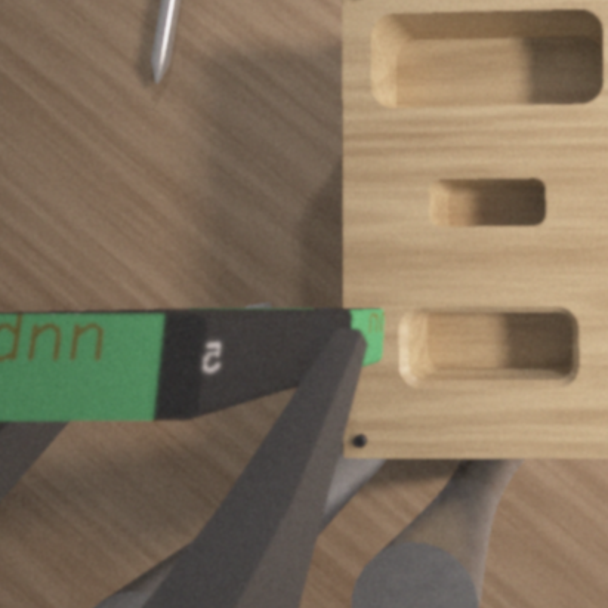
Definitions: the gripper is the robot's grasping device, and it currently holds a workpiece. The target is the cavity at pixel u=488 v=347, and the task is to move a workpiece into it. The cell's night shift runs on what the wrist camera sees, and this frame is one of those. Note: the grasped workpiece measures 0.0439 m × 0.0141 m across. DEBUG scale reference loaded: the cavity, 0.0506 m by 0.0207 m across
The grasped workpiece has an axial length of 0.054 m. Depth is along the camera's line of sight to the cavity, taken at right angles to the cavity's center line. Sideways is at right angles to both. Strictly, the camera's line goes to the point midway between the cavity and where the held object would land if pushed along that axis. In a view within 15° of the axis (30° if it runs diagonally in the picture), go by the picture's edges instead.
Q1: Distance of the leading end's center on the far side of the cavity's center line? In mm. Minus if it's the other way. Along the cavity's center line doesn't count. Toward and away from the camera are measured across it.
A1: 37.3
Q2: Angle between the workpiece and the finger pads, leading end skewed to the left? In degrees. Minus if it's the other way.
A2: 0
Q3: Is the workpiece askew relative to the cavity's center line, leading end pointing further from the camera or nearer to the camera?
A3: further
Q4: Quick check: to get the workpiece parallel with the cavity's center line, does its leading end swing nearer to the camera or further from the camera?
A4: nearer
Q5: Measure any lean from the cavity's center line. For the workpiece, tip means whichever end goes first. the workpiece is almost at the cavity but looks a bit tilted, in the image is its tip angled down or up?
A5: its tip is angled down.
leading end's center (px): x=298, y=335
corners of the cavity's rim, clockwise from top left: x=405, y=313, x=572, y=312, x=573, y=382, x=405, y=382
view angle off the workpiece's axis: 33°
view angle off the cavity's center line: 18°
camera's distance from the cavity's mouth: 13.9 cm
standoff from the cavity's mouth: 20.5 mm
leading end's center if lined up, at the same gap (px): x=469, y=364
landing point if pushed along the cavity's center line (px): x=343, y=322
